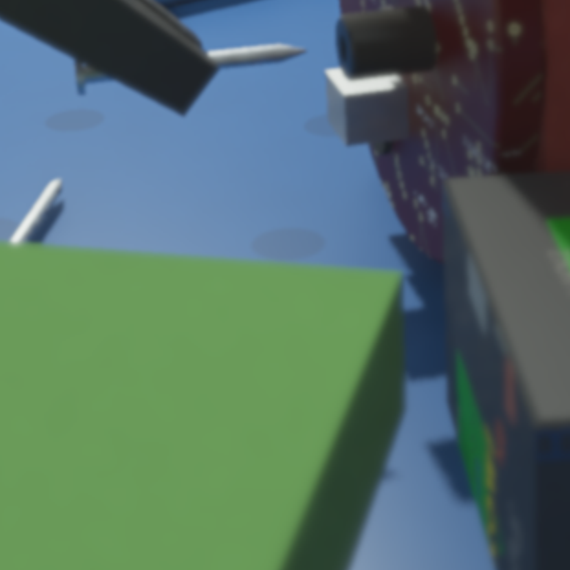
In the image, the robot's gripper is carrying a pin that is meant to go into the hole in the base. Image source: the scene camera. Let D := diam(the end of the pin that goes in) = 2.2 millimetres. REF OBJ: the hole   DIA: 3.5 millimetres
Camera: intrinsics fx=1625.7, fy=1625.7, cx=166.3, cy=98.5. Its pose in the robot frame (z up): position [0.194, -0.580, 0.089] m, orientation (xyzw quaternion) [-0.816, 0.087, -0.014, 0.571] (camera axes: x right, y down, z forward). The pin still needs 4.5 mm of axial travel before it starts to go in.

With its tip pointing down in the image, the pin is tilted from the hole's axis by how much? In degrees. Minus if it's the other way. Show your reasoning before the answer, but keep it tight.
Tip at [306, 50]
20 mm back along its center line: [149, 68]
If it were straight, that would be at [150, 70]
The difference has a component of 2.6 px up in the image
At about 7.98 px/mm, that's 2.6 / 7.98 = 0.3 mm
Its back end leans asin(0.3 / 20) = 1° that way, so its tip points down in the image
Answer: +1
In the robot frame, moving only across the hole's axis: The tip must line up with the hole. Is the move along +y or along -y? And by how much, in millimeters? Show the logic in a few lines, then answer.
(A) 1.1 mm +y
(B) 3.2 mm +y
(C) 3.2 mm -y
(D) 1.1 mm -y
Move down in the image ≈ 0.3 mm, along [0.00, -0.33, -0.94]
Move farther from the camera ≈ -1.1 mm, along [0.00, 0.94, -0.33]
y: 0.3 × -0.33 + -1.1 × 0.94 = -1.1 mm
Answer: D
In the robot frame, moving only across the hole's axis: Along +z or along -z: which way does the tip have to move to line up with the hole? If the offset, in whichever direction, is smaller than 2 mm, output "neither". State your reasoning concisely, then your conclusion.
Move down in the image ≈ 0.3 mm, along [0.00, -0.33, -0.94]
Move farther from the camera ≈ -1.1 mm, along [0.00, 0.94, -0.33]
z: 0.3 × -0.94 + -1.1 × -0.33 = 0.1 mm
Answer: neither
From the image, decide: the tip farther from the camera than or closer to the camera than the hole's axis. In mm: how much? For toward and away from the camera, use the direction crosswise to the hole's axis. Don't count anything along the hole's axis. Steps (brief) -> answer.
Tip at [306, 50], hole at [343, 48]
Gap along the axis ≈ 4.5 mm
Pushed straight in, it lands at [340, 46]
Its miss has a component of 2.0 px farther from the camera
Scale that way ≈ 1.84 px/mm
Offset = 2.0 / 1.84 = 1.1 mm
Answer: Farther, 1.1 mm
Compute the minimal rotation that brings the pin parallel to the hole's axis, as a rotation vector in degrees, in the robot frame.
[0, 0, 4]
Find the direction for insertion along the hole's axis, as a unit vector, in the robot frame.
[1.00, 0.00, 0.00]
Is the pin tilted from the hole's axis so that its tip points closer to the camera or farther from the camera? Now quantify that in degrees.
Closer, 3 deg
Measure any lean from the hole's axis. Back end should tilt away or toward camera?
toward
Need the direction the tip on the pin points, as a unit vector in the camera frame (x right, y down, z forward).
[0.99, -0.11, 0.06]
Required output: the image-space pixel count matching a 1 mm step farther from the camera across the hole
1.9
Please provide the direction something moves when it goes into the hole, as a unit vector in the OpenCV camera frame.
[0.98, -0.13, 0.12]
